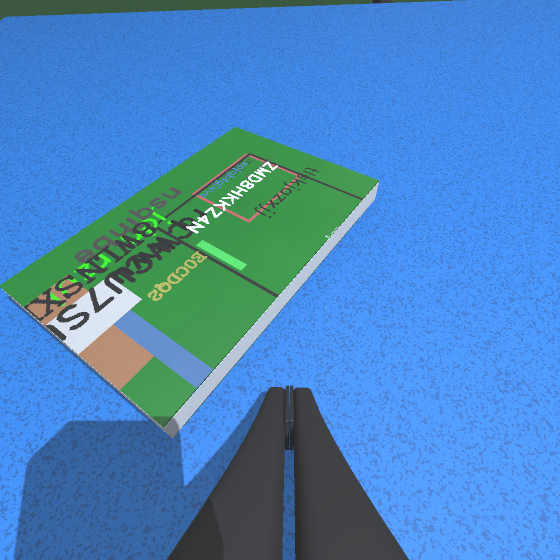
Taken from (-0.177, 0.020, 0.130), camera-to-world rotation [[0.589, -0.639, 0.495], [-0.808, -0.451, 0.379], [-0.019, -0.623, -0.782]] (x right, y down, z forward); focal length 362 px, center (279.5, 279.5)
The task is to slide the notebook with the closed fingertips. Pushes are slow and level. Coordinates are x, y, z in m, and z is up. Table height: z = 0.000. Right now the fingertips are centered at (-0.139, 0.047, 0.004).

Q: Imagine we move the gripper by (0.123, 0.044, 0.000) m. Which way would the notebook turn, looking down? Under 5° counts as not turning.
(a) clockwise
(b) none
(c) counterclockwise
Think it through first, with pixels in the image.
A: The push goes from (289, 398) to (351, 180).
In the image, it goes mostly up.
The center of mass is at (213, 236). Projected to the push's height, it's at (214, 240).
The push's line passes right of the center of mass.
Pushing up, right of the center of mass, turns it counterclockwise.
Answer: c

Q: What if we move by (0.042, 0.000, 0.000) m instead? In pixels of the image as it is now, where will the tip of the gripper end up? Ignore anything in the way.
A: (347, 316)

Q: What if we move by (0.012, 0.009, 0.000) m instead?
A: (288, 359)

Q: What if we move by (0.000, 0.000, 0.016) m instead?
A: (289, 379)

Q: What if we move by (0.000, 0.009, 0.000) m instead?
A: (270, 384)

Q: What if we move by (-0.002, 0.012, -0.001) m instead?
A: (258, 384)
